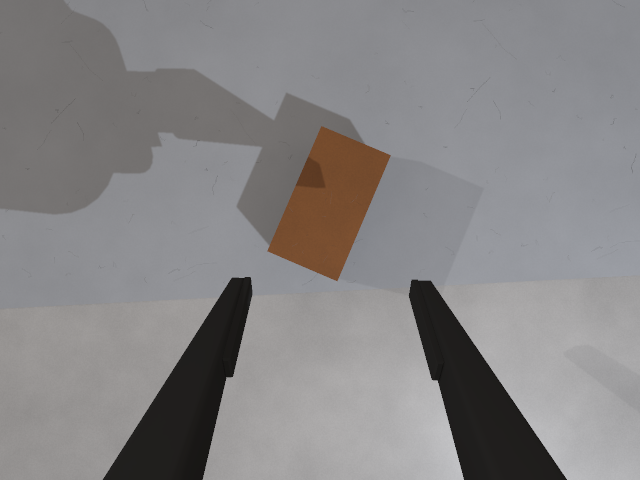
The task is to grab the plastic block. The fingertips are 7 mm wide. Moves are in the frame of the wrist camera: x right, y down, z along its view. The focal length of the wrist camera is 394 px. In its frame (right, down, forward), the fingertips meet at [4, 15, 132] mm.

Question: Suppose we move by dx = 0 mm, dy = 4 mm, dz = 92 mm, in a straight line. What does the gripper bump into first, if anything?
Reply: The table

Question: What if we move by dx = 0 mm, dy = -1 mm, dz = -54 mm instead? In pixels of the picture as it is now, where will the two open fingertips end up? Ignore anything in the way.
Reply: [205, 311] and [470, 315]

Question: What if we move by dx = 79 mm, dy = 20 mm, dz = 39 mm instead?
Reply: [449, 320] and [571, 322]
